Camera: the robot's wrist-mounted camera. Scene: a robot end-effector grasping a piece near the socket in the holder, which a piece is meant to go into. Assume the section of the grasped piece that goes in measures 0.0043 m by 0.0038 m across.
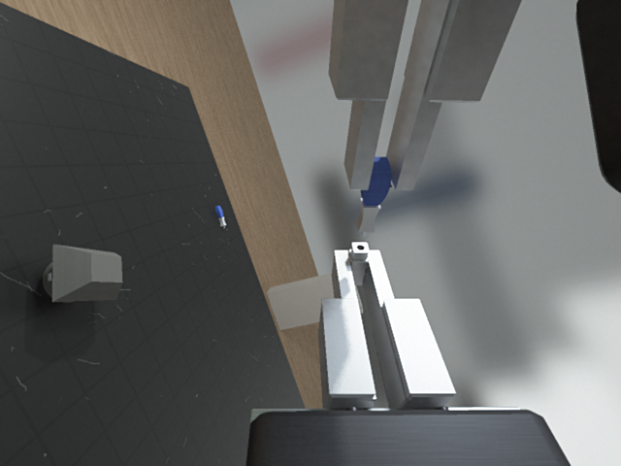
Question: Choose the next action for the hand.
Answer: It's lined up and straight, so guide it straight in.
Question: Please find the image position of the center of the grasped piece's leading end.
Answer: (363, 234)
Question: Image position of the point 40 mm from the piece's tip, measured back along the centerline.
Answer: (377, 172)
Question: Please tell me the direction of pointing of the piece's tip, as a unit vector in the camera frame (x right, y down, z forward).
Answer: [-0.03, 0.75, 0.66]
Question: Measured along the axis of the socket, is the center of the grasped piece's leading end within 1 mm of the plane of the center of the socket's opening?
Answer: No
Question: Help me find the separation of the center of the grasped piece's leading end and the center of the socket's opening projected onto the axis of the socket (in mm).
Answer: 10 mm
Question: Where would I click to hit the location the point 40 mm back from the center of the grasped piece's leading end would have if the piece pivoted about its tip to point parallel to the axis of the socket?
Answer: (377, 172)
